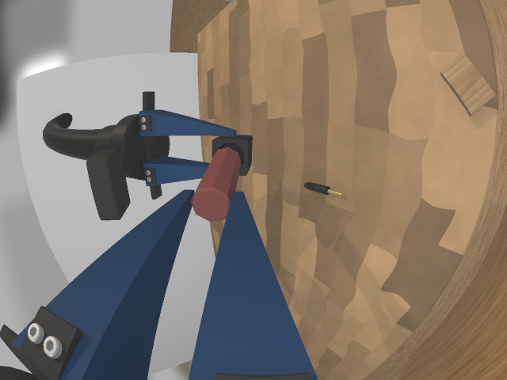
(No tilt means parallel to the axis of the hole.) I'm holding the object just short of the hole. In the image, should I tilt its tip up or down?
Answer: Down

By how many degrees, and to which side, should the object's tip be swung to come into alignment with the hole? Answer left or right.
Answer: 5 degrees, right

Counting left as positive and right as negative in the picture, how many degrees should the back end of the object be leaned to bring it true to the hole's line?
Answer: 5°
